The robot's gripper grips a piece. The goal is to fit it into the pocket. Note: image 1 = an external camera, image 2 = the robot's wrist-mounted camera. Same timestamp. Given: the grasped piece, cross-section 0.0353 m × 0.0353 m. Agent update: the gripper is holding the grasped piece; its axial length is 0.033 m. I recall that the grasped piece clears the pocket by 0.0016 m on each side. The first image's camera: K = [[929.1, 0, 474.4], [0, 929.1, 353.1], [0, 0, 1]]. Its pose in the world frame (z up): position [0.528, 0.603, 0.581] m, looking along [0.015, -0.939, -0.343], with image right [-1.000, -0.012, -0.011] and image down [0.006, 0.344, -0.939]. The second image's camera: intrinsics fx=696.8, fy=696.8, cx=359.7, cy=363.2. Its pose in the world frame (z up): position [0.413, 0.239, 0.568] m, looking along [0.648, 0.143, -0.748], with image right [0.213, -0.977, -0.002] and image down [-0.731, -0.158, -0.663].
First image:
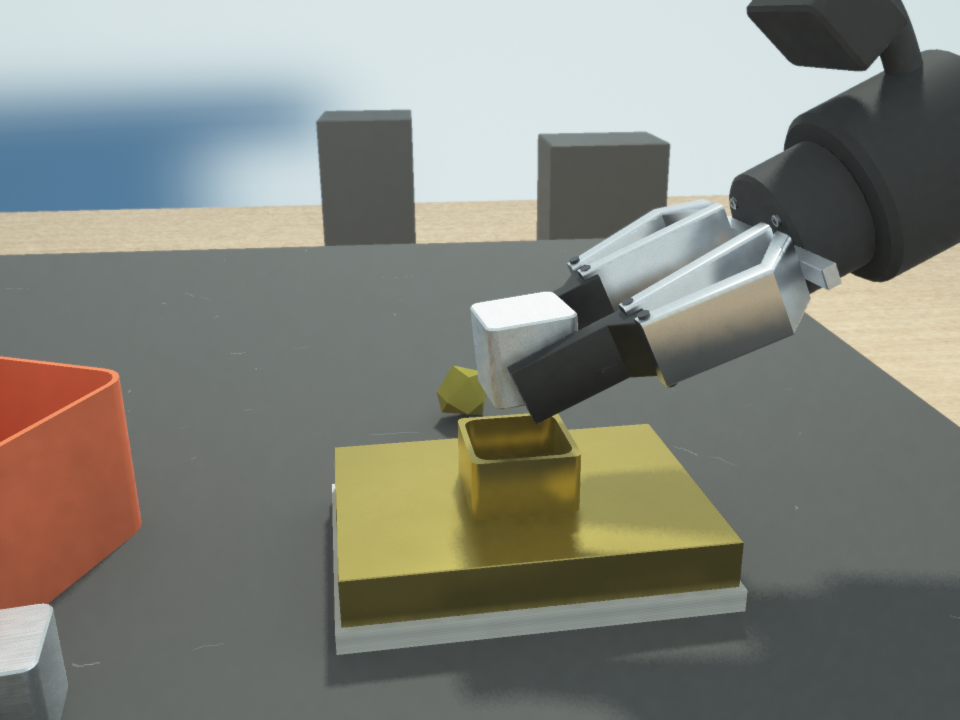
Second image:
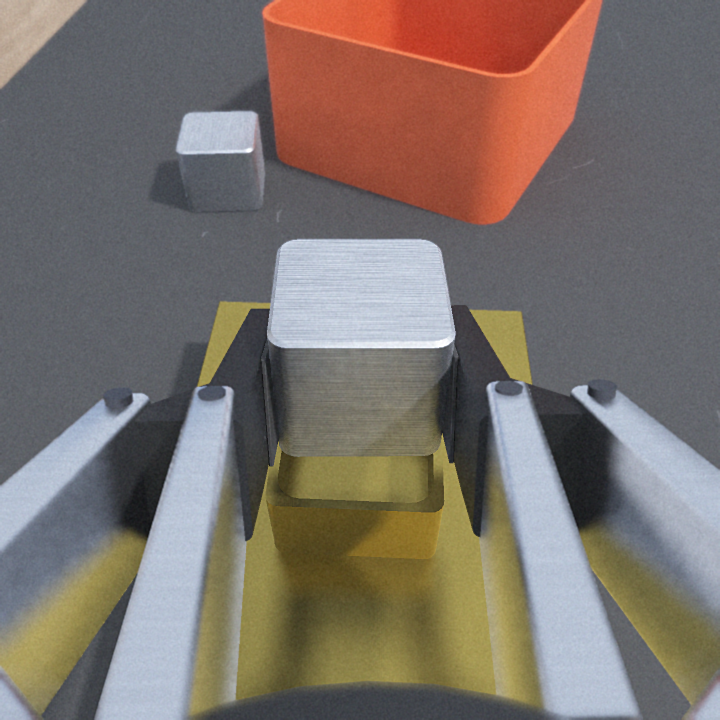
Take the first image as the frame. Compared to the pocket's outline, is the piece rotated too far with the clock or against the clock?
against
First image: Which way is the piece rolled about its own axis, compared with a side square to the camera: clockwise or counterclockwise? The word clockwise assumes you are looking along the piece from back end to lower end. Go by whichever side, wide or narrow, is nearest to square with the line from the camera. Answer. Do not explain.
Counterclockwise
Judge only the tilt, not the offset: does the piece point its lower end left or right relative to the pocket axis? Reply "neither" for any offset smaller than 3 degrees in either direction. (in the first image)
Right
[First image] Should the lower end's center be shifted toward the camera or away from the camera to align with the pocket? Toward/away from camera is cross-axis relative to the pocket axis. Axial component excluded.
Toward
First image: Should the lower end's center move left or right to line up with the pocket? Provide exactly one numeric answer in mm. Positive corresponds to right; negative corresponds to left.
-4.6
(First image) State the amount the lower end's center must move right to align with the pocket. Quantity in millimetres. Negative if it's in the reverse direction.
-4.6
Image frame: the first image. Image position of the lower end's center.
(528, 386)
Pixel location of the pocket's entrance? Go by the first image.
(517, 436)
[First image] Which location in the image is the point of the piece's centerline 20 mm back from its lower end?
(524, 339)
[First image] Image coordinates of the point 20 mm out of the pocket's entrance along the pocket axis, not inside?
(517, 390)
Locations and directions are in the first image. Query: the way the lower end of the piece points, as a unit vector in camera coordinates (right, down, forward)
[0.10, 0.93, 0.35]
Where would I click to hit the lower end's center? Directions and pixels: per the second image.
(359, 399)
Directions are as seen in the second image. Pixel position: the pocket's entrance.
(358, 435)
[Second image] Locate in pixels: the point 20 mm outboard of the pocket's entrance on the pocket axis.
(357, 386)
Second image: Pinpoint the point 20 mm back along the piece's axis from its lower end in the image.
(359, 333)
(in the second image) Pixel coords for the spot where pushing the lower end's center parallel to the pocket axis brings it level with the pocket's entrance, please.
(359, 450)
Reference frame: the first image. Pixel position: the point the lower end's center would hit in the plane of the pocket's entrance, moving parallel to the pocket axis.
(528, 434)
